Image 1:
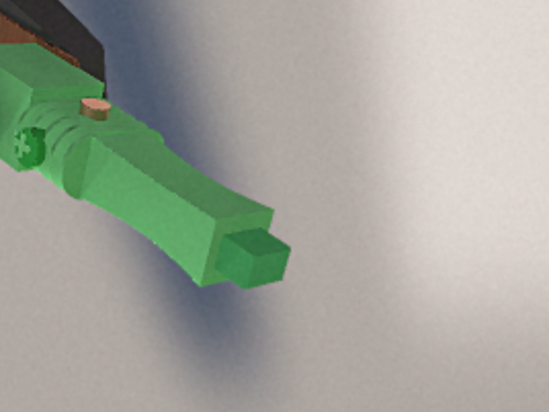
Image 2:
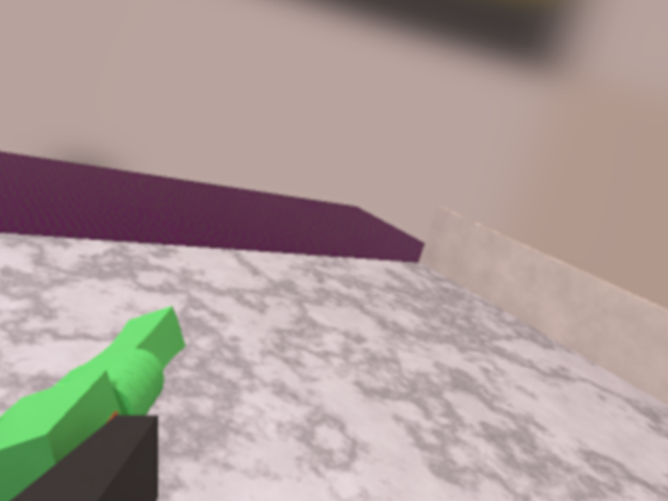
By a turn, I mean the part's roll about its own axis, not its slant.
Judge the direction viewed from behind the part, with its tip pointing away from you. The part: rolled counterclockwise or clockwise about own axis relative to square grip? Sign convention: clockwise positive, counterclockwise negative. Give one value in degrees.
-18

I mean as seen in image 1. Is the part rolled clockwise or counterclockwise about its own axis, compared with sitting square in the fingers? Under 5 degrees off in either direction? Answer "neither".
clockwise

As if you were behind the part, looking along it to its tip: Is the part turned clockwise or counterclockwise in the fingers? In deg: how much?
18 degrees counterclockwise

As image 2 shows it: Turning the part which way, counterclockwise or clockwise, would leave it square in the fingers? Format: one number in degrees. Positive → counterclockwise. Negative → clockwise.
-18
